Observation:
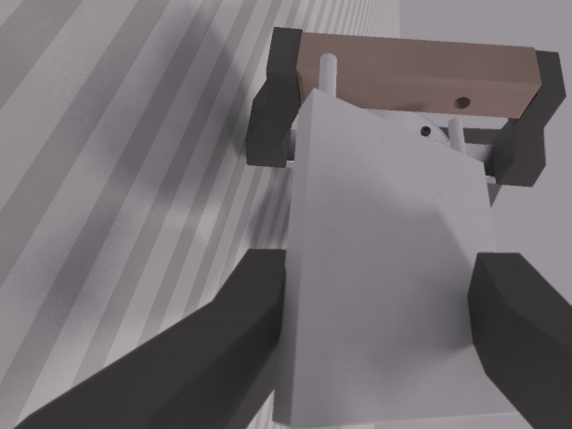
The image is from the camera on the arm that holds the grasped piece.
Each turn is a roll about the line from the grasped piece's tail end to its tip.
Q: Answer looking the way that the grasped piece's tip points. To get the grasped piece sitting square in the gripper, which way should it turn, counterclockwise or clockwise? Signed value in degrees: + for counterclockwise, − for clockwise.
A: 30
